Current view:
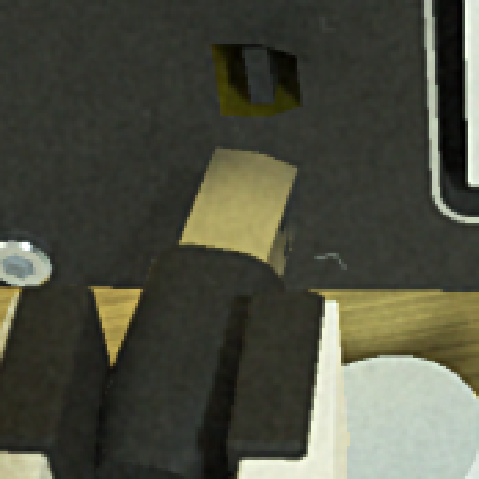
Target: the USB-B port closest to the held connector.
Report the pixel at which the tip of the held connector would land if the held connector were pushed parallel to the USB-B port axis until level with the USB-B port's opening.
[273, 108]

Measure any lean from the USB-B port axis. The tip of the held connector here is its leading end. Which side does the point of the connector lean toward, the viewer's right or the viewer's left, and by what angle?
The viewer's right, 8°

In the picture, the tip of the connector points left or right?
right

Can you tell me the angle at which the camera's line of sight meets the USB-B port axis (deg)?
40

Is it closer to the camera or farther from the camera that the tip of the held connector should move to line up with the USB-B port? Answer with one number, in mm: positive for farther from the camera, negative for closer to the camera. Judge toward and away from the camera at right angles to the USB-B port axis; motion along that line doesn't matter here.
-2.9

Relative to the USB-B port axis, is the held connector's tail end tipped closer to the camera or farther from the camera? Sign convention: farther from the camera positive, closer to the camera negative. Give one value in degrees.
10

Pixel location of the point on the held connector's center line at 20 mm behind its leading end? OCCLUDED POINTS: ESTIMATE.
[197, 362]

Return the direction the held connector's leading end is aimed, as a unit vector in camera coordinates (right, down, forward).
[0.20, -0.81, 0.55]

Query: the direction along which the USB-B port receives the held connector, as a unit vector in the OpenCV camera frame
[0.03, -0.75, 0.66]

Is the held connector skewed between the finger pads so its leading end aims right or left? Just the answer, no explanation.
right

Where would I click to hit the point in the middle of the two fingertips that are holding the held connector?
[188, 369]

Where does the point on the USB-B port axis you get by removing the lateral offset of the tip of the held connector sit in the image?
[245, 153]

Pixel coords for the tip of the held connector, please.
[262, 180]

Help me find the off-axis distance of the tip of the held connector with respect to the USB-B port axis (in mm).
3.5
